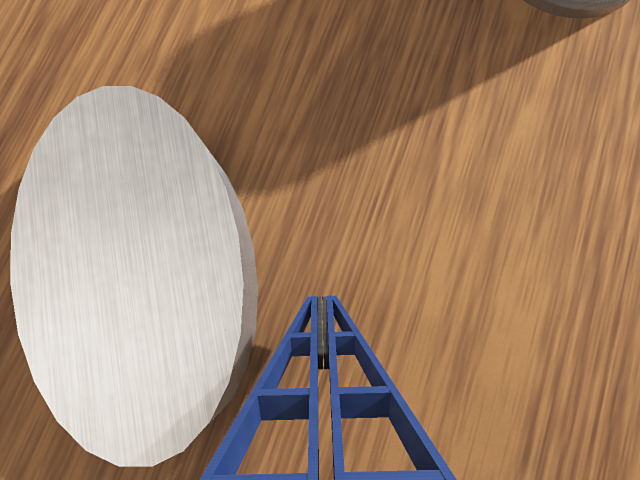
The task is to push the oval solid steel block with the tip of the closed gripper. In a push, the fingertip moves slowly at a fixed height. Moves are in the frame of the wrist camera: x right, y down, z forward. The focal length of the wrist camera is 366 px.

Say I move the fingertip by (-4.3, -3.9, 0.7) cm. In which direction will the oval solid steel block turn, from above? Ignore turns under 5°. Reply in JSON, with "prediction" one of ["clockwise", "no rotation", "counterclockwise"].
{"prediction": "counterclockwise"}
